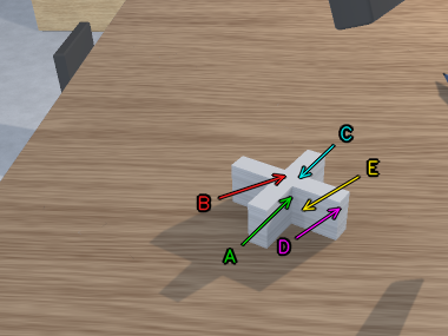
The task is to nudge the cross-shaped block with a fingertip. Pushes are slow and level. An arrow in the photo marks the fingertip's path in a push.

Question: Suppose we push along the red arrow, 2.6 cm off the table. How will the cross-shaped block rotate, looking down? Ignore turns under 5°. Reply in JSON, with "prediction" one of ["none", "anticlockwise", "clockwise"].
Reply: {"prediction": "clockwise"}
